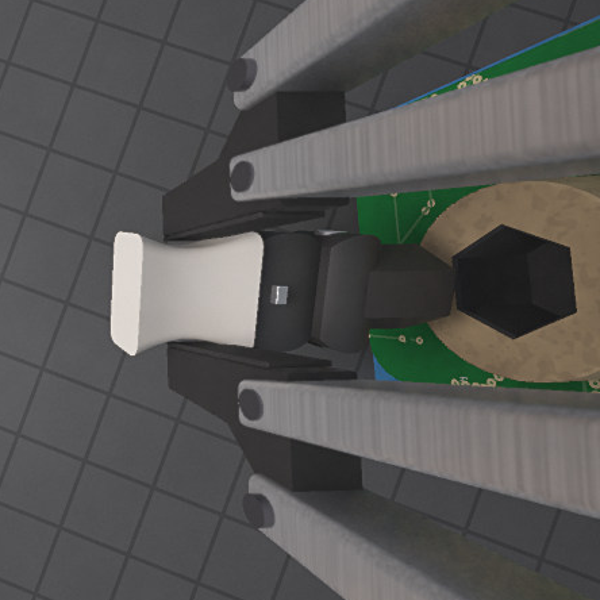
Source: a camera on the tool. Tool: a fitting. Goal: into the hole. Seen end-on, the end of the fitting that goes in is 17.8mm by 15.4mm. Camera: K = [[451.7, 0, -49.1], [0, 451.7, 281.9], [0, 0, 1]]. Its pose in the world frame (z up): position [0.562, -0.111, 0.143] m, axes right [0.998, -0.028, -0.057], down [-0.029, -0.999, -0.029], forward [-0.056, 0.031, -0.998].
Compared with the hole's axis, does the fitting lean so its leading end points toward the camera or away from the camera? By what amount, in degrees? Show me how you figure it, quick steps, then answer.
If it were straight, the fitting would be seen about 48° from end-on
It's seen about 43° from end-on
Its tail end leans 48 - 43 = 5° toward the camera, so its leading end points away from the camera
Answer: away, 5°
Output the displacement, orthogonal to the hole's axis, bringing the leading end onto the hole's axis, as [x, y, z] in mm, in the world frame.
[0.0, 0.2, 7.4]
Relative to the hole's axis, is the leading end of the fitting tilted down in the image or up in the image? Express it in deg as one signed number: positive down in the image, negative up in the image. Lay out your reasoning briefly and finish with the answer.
Leading end at (414, 286)
50 mm back along its center line: (174, 291)
If it were straight, that would be at (166, 301)
The difference has a component of 9.2 px up in the image
At about 4.82 px/mm, that's 9.2 / 4.82 = 1.9 mm
Its tail end leans asin(1.9 / 50) = 2° that way, so its leading end points down in the image
Answer: 2
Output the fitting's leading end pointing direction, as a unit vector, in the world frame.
[1.00, -0.01, -0.08]
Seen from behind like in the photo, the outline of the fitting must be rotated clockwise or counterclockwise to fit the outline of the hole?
counterclockwise
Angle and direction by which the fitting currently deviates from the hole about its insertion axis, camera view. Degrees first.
11° clockwise
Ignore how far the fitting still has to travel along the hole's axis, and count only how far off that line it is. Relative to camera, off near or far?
Far
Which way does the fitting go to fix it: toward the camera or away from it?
Toward the camera, 7.4 mm.
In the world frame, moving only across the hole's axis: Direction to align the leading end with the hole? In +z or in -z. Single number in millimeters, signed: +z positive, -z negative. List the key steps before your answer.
Move down in the image ≈ 0.1 mm, along [0.03, -1.00, 0.04]
Move away from the camera ≈ -7.4 mm, along [0.00, -0.04, -1.00]
z: 0.1 × 0.04 + -7.4 × -1.0 = 7.4 mm
Answer: 7.4
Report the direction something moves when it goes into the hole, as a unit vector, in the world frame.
[1.00, 0.03, 0.00]
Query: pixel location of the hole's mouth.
(507, 281)
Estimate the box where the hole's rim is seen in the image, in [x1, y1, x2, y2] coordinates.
[455, 229, 571, 333]
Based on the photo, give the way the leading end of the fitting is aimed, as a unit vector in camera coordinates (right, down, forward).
[1.00, -0.02, 0.03]
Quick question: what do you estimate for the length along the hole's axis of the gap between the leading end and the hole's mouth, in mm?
10.0 mm
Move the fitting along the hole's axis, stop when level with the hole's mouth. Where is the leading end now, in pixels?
(465, 283)
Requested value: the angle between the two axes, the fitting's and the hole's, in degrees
5°
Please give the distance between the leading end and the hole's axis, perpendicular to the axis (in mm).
7.4 mm
